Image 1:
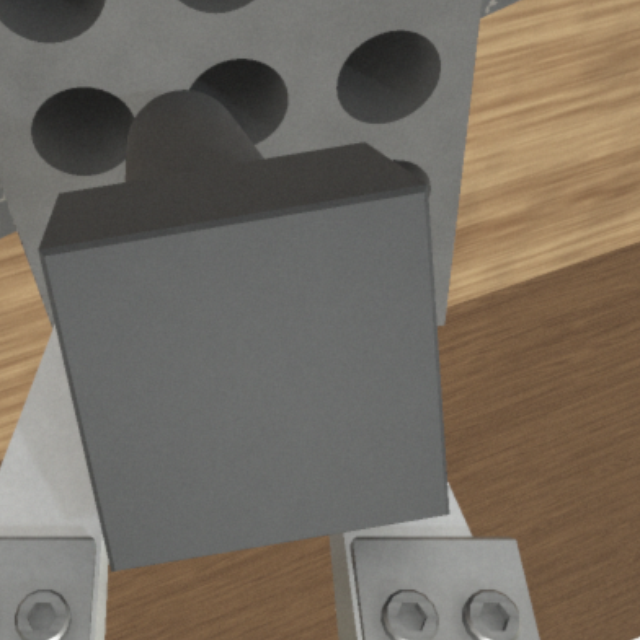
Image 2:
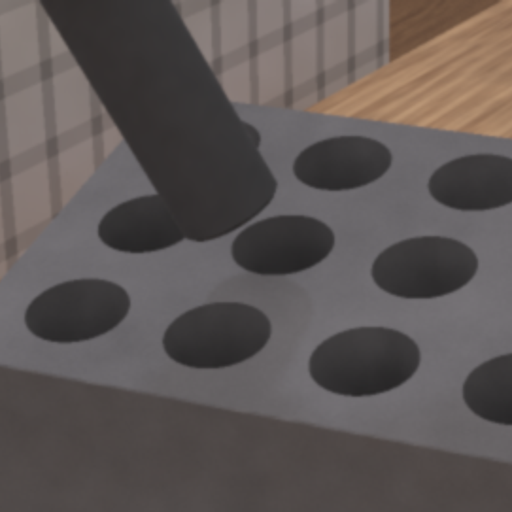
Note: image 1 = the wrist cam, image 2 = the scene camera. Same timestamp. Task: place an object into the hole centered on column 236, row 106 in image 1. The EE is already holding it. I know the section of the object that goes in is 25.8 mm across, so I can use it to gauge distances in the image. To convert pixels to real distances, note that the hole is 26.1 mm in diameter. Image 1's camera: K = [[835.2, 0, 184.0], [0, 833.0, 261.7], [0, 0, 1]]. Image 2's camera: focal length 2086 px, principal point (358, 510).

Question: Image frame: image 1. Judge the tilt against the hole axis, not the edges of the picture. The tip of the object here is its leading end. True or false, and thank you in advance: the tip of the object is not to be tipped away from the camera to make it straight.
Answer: True
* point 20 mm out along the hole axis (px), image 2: (272, 176)
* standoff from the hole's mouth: 18.6 mm
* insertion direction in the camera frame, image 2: [0.10, 0.74, 0.66]
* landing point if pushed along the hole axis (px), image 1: (175, 103)
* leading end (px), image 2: (232, 213)

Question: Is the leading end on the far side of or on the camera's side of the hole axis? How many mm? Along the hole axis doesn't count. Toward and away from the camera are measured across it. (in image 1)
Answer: camera's side, 5.2 mm
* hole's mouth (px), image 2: (282, 244)
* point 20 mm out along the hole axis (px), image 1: (250, 152)
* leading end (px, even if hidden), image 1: (183, 146)
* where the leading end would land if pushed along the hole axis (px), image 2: (243, 276)
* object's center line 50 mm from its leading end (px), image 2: (124, 33)

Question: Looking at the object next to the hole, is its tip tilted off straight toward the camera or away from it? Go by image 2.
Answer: Its tip is tilted off toward the camera.

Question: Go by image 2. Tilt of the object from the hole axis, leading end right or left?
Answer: right
